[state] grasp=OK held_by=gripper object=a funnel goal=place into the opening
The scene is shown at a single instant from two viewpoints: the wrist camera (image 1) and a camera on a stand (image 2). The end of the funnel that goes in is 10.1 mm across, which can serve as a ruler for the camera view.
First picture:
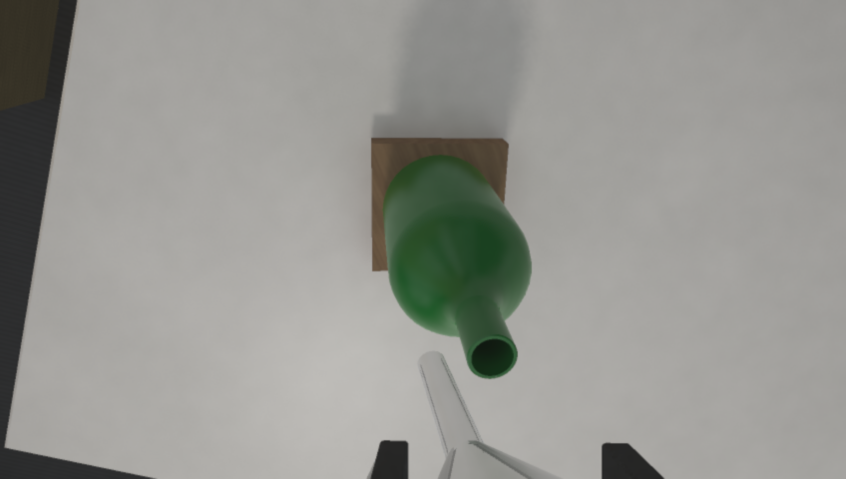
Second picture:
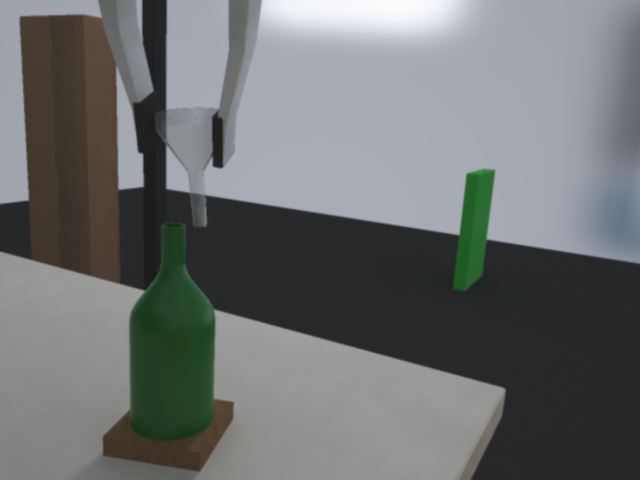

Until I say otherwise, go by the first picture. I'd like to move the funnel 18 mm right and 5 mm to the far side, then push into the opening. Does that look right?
No. Swing the funnel's tail end 6.3° left and 9.2° to the near side, pivoting on its tip. Then make that move, and slide it straight in.
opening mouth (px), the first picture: (492,357)
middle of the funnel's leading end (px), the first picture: (430,362)
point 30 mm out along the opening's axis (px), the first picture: (516,423)
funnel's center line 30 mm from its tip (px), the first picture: (460,440)
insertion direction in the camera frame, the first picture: [-0.09, -0.36, 0.93]
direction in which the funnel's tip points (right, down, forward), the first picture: [-0.23, -0.47, 0.85]
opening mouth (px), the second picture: (173,225)
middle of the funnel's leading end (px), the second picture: (200,226)
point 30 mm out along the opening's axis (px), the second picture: (173,179)
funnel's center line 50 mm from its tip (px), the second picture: (193,148)
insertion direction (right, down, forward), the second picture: [-0.06, 0.97, 0.22]
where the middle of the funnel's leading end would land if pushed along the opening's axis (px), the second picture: (200,227)
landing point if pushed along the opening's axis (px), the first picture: (430,360)
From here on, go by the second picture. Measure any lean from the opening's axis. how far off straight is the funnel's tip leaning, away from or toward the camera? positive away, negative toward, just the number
-9.8°
